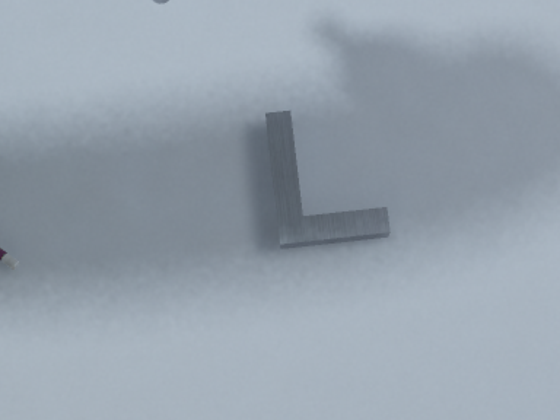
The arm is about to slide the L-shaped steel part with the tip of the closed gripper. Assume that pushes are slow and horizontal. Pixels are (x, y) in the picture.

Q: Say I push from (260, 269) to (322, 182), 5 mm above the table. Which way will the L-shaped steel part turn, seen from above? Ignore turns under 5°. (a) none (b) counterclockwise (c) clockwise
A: b
